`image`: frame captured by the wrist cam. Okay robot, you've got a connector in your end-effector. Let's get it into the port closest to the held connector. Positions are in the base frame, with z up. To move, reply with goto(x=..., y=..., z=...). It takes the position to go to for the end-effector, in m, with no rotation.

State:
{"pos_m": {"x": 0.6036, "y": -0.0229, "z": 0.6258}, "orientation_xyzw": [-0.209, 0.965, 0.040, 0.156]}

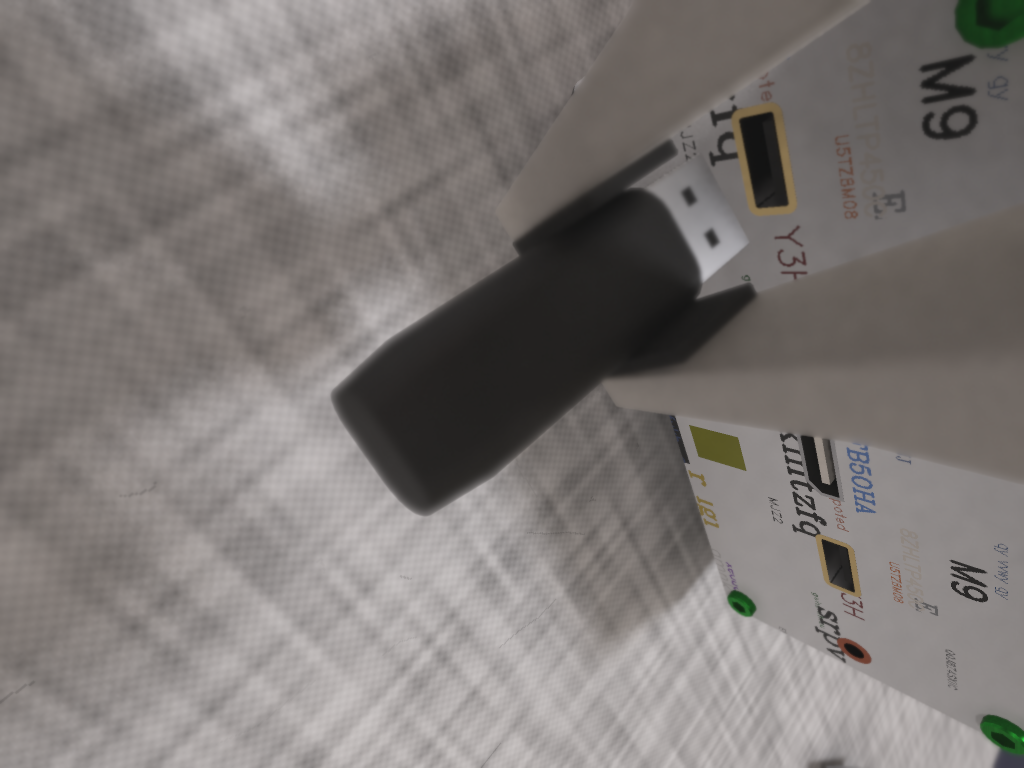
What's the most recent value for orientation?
[-0.209, 0.965, 0.040, 0.156]
